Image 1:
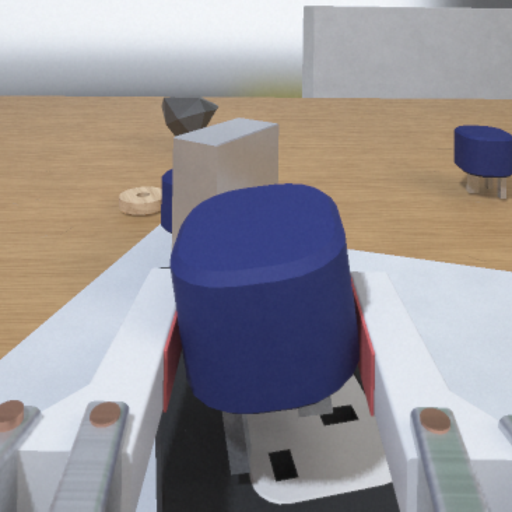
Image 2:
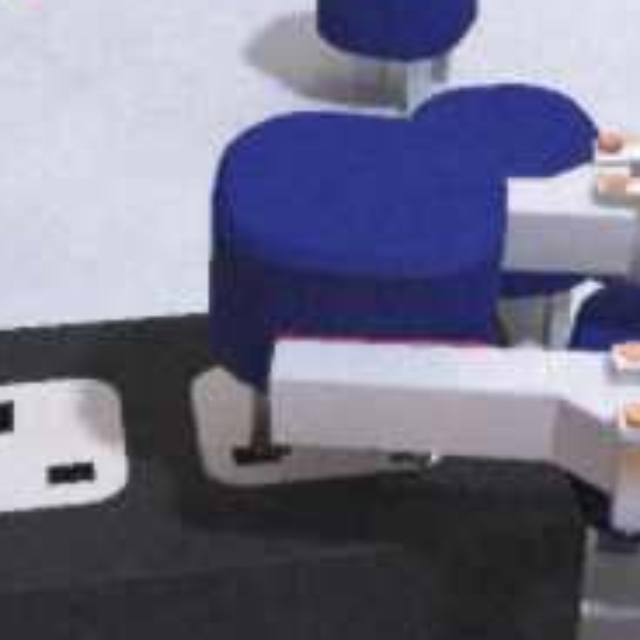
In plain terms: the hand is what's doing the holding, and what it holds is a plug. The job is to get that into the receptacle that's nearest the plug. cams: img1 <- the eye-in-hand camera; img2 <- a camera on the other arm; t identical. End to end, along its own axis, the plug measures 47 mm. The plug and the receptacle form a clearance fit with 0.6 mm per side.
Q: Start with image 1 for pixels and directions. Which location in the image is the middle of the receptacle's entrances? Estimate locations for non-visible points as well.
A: (309, 419)

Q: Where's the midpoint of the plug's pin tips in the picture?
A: (283, 414)

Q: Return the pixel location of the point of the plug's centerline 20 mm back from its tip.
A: (272, 332)

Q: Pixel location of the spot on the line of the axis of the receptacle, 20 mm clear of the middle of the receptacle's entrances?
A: (310, 338)

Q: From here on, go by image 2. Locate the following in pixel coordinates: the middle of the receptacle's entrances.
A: (315, 414)

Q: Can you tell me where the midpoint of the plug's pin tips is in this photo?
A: (345, 411)

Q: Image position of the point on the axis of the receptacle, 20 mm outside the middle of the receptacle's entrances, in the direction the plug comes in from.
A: (316, 312)

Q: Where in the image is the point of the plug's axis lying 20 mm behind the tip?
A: (352, 318)

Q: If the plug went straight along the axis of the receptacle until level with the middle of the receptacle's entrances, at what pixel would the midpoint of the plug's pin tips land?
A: (345, 438)

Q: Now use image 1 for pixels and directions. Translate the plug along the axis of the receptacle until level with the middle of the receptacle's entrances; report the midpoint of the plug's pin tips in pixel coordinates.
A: (283, 437)

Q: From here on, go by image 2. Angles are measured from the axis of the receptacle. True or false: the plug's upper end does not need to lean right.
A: true

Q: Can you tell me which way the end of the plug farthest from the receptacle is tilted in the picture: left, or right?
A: Right

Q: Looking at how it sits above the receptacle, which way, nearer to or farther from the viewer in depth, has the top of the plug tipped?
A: Toward the viewer

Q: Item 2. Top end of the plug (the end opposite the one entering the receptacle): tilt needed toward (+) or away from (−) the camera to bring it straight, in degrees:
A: -9°

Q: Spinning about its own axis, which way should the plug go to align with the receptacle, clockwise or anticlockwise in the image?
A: It should go anticlockwise.

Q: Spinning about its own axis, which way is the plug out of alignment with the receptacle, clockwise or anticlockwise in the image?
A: It's out clockwise.

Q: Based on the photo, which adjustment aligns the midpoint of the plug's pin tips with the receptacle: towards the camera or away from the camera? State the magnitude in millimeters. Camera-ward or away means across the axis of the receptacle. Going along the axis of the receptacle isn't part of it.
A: 6.8 mm away

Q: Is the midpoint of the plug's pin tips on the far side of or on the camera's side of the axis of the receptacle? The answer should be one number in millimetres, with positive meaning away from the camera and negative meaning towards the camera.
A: -6.8

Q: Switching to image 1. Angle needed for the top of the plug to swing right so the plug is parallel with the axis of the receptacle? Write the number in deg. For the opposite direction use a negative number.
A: +8
